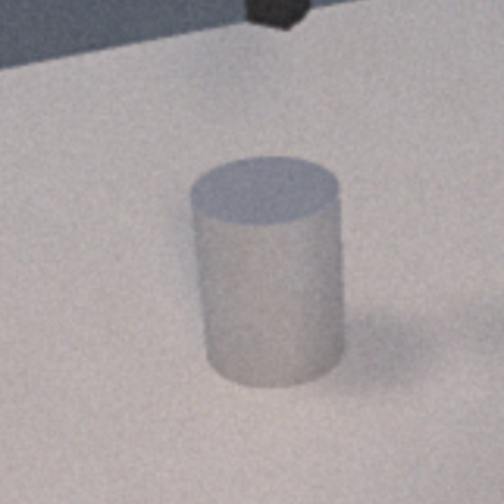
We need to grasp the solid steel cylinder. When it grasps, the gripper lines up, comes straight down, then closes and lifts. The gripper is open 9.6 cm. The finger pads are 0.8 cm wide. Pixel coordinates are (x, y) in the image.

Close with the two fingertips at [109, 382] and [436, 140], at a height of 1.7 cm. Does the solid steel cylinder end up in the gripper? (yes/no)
yes
